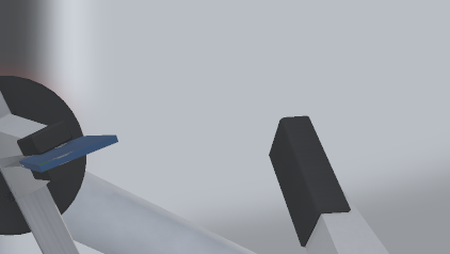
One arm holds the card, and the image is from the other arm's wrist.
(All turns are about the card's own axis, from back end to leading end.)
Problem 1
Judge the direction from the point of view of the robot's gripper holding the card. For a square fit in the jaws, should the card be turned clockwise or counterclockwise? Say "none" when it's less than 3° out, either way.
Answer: clockwise
